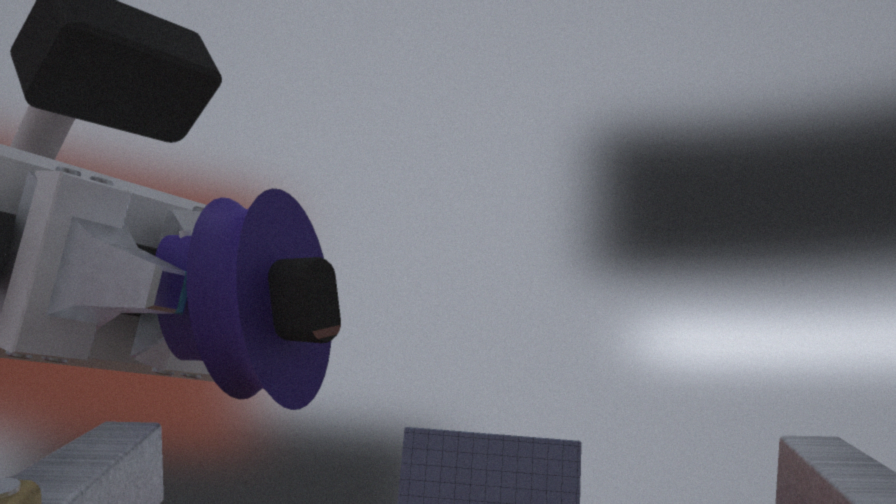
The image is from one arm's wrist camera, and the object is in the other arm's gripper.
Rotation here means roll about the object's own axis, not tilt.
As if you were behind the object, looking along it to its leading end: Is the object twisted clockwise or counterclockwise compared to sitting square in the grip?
Clockwise
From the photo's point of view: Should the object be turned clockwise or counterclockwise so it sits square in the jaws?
Clockwise
